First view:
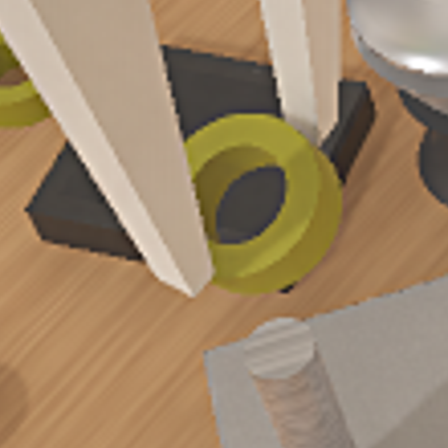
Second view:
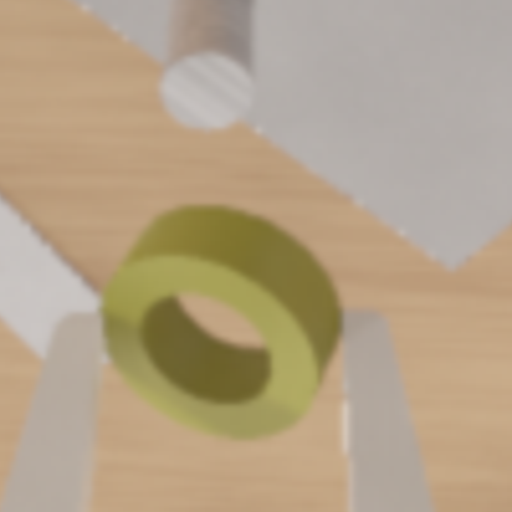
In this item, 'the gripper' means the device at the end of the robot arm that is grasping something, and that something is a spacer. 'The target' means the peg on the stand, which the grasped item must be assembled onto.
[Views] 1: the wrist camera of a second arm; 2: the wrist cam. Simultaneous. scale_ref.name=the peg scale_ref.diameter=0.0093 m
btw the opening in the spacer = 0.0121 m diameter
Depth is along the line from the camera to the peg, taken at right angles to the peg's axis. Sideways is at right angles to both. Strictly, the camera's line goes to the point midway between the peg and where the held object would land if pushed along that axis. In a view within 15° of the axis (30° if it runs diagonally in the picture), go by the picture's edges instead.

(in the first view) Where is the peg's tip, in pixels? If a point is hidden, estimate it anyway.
(279, 348)
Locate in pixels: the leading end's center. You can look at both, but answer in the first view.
(263, 213)
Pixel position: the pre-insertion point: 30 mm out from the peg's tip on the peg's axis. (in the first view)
(222, 211)
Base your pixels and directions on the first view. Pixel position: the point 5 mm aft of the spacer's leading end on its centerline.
(245, 200)
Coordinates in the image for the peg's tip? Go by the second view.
(207, 92)
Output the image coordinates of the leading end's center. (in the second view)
(236, 293)
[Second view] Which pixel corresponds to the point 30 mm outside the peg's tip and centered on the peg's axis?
(195, 298)
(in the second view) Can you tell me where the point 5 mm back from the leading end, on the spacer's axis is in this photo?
(215, 331)
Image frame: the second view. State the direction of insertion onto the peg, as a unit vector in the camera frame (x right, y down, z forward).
[0.01, -0.49, 0.87]
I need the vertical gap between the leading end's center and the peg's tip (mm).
26.8 mm
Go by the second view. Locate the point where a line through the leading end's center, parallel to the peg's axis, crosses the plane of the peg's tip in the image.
(241, 111)
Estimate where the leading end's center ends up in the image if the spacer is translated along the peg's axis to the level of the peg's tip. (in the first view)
(310, 335)
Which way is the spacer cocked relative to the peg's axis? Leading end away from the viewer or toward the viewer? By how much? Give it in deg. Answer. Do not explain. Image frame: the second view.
Toward, 2°
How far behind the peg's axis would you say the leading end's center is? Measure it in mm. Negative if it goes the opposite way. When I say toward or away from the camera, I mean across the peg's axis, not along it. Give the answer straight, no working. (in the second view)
2.2
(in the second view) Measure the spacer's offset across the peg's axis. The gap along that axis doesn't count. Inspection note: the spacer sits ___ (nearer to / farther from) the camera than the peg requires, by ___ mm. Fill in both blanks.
Farther from, 2.2 mm
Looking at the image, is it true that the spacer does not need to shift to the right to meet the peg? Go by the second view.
Yes
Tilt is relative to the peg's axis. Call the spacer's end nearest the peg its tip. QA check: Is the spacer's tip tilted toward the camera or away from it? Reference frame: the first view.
The tip is tilted 12° away from the camera.
